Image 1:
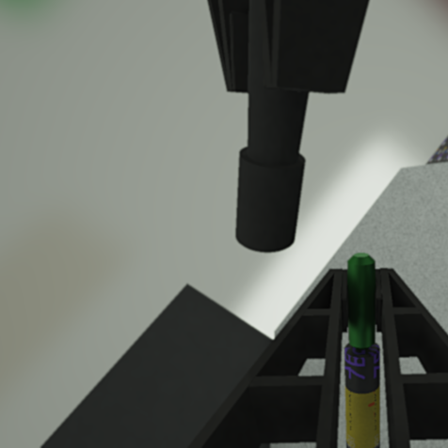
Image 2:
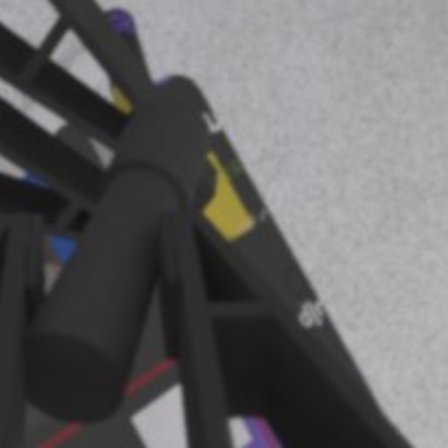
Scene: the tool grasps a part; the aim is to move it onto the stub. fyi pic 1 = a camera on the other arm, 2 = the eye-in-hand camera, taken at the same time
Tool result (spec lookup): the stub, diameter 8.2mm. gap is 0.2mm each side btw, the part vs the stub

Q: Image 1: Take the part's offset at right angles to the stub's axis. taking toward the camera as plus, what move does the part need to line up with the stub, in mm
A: -15 mm

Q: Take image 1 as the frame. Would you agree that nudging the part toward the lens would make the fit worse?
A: Yes

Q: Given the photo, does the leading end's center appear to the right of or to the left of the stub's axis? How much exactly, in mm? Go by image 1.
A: 24 mm left

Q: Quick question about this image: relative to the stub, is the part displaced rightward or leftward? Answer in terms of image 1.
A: It's displaced leftward.

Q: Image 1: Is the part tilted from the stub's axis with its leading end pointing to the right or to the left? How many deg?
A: 9° left

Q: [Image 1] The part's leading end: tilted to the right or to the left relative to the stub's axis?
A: Left

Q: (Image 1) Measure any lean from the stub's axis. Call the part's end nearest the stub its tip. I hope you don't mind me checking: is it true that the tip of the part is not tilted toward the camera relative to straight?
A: Yes

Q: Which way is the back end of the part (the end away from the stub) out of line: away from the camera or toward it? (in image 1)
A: Toward it
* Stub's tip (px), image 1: (361, 254)
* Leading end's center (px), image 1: (265, 237)
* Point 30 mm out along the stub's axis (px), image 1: (360, 148)
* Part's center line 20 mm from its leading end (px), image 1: (273, 157)
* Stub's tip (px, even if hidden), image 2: (170, 238)
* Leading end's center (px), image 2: (171, 133)
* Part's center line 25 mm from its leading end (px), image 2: (135, 218)
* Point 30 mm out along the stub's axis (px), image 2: (199, 349)
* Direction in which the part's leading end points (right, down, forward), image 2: [0.25, -0.45, 0.86]
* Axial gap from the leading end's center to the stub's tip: 10 mm
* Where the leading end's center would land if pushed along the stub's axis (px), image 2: (162, 106)
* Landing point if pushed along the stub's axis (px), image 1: (268, 276)
